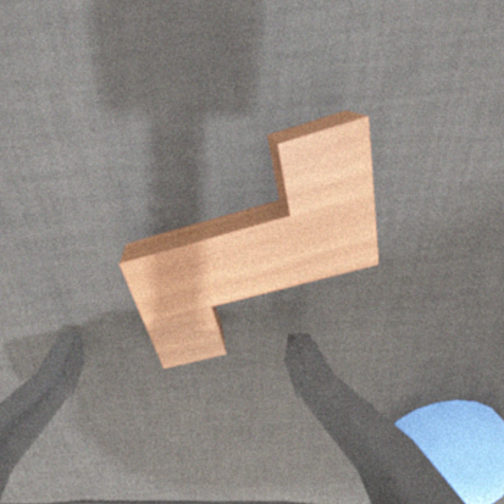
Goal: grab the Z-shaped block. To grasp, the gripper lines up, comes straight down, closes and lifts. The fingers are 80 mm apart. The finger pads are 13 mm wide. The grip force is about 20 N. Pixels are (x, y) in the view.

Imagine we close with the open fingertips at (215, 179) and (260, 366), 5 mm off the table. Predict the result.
It's held firmly, and lifts cleanly.
